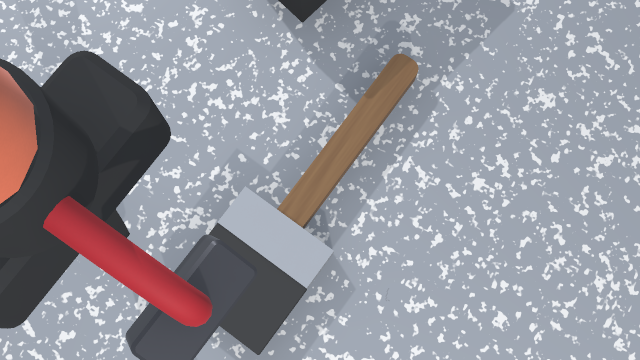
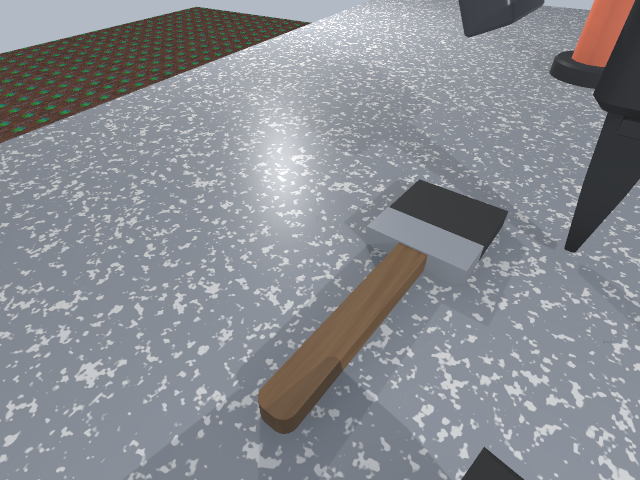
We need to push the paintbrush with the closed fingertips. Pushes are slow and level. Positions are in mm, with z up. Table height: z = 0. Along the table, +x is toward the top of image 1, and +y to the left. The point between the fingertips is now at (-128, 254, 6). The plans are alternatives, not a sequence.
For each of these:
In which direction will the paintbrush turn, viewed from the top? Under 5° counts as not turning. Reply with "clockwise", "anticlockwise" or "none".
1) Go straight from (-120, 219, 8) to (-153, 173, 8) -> anticlockwise
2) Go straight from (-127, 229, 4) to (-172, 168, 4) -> anticlockwise
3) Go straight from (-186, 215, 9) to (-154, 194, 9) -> none
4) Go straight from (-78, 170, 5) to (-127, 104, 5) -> clockwise
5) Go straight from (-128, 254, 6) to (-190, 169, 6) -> anticlockwise
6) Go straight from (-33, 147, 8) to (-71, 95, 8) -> clockwise
